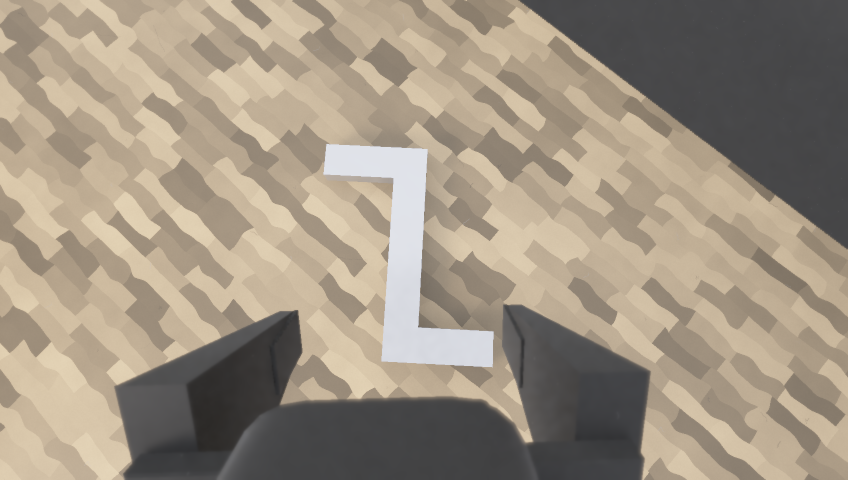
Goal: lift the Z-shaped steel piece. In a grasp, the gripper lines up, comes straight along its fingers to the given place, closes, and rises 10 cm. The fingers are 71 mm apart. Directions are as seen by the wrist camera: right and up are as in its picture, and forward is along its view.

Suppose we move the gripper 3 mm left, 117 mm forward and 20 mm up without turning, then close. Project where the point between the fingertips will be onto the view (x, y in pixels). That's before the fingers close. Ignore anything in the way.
(406, 257)

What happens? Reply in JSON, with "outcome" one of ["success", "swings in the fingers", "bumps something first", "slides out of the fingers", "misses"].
{"outcome": "misses"}

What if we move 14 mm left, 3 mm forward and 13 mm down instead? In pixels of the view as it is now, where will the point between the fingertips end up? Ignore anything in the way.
(362, 362)

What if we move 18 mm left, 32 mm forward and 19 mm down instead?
(362, 357)

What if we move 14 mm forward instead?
(403, 320)

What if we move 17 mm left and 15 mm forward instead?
(359, 320)
